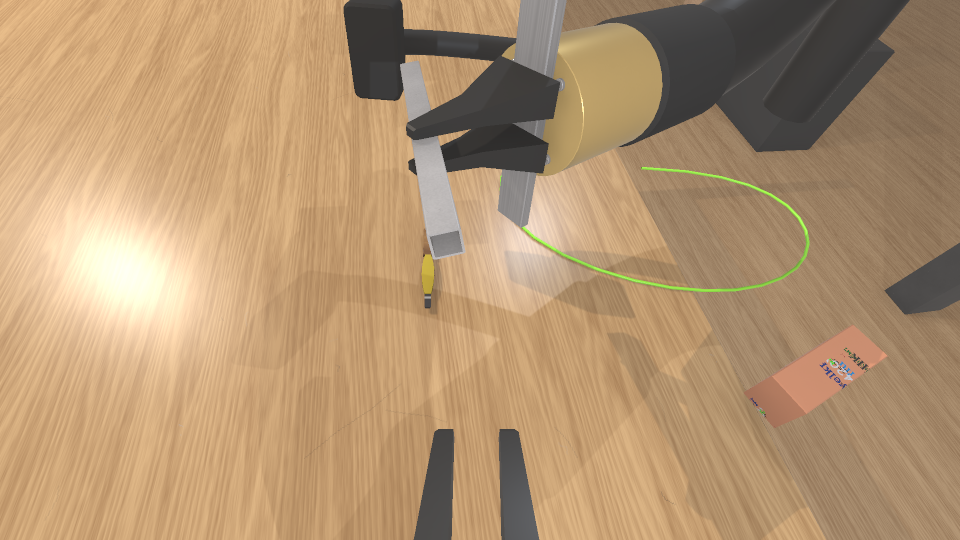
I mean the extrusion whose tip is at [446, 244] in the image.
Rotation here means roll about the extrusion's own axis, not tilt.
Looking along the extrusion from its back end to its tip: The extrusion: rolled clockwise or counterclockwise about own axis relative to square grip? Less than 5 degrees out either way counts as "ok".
clockwise
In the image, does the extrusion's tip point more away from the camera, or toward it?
toward
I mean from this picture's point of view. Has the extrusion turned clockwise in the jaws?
no
